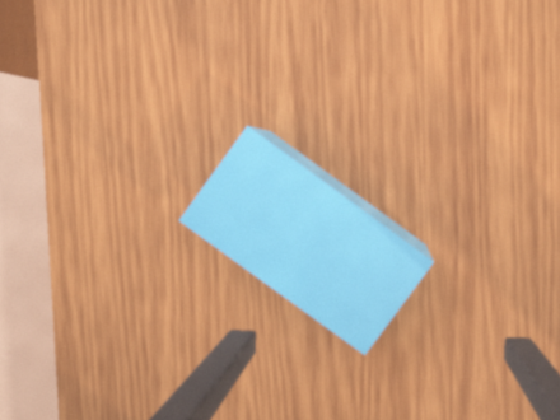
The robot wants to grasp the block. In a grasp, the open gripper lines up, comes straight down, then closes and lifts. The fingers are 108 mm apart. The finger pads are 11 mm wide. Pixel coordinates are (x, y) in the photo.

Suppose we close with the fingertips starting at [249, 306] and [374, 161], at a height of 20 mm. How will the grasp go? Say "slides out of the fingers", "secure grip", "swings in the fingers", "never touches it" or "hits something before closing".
secure grip
